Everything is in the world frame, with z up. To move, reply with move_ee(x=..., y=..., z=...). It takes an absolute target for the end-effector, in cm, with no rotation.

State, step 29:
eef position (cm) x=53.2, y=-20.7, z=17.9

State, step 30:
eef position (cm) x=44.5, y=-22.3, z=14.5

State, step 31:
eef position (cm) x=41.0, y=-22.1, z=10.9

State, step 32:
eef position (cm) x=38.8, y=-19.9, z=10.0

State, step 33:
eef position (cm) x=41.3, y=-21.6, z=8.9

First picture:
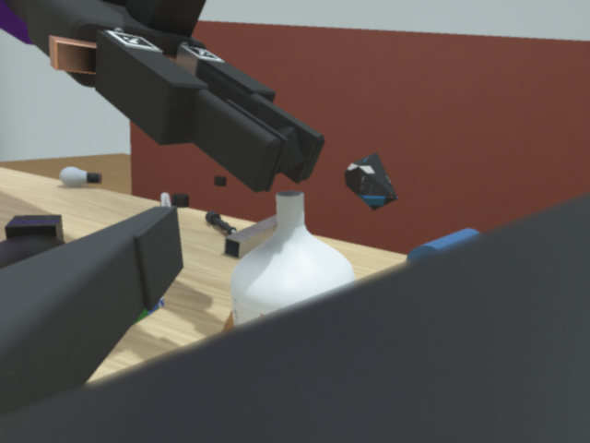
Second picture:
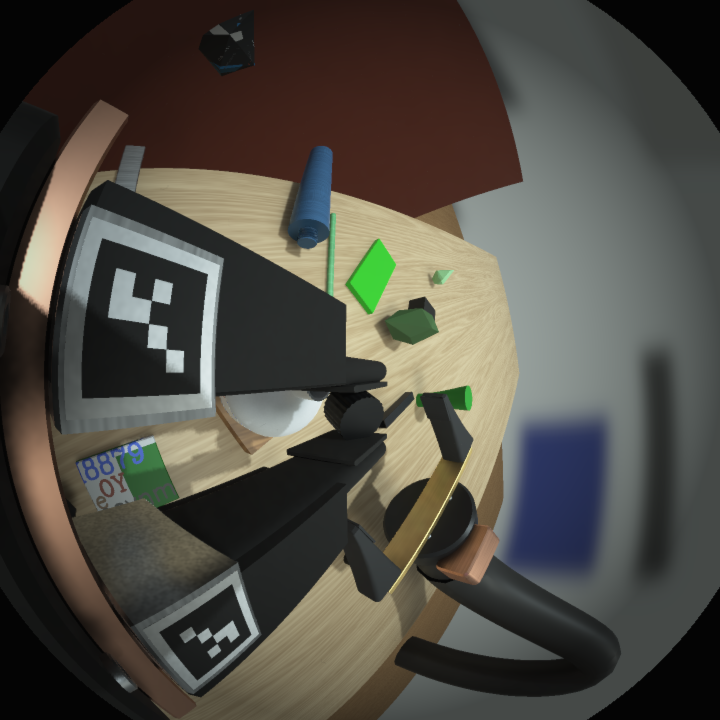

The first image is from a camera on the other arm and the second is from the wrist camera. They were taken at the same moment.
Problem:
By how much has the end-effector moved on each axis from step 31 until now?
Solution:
x=0.3, y=0.5, z=-2.0
